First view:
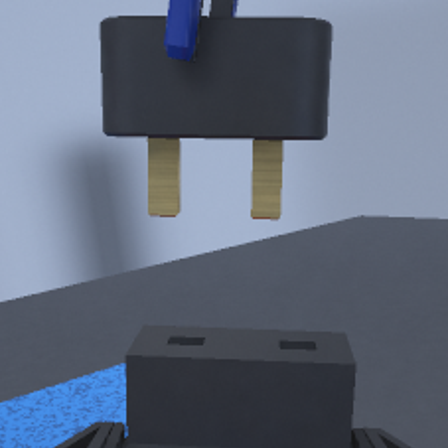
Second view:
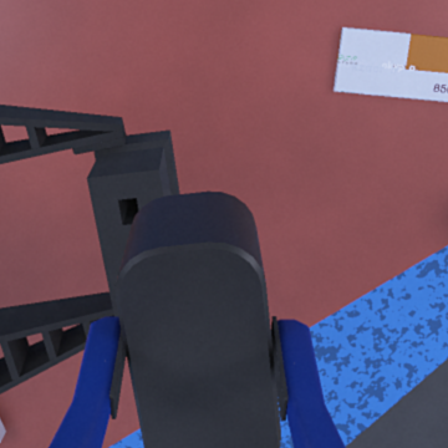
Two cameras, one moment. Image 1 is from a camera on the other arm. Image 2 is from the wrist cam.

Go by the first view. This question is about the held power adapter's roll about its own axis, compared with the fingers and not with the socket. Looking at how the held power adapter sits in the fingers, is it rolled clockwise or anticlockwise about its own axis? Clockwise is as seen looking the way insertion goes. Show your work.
Across its leading end, its midline runs from [150, 215] to [280, 218]
Square in the fingers, that would run from [152, 213] to [279, 220]
So it's rolled about 8° anticlockwise
Answer: anticlockwise
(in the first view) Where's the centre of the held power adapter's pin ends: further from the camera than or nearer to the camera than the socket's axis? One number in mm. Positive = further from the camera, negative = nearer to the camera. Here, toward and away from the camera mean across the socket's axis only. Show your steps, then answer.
The first view: leading end at [214, 216], socket at [241, 343]
The second view: leading end at [203, 258], socket at [136, 250]
Let g be the gap along the axis, d the offset away from the first view's camera, and s the offset to the right in the first view
s ≈ -6.0 mm
In the first view it looks 27.0 mm out along the axis: 0.94 g + 0.33 d + 0.01 s = 27.0
In the second view it looks 14.8 mm across the axis (right is positive): 0.92 d + 0.4 s = 14.8
Solving: g = 22.2 mm, d = 18.7 mm
Answer: 18.7
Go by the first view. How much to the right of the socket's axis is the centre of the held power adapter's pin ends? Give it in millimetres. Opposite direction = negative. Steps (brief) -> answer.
Leading end at [214, 216], socket at [241, 343]
Gap along the axis ≈ 22.1 mm
Pushed straight in, it lands at [213, 314]
Its miss has a component of 28.6 px to the left
Scale that way ≈ 4.74 px/mm
Offset = 28.6 / 4.74 = 6.0 mm
Answer: -6.0
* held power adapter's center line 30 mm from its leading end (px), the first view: [216, 71]
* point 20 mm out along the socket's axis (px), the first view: [244, 243]
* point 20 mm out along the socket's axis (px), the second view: [127, 290]
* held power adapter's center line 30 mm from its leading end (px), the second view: [202, 339]
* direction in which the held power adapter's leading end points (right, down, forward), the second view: [0.01, -0.33, 0.94]
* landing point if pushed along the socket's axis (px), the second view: [203, 217]
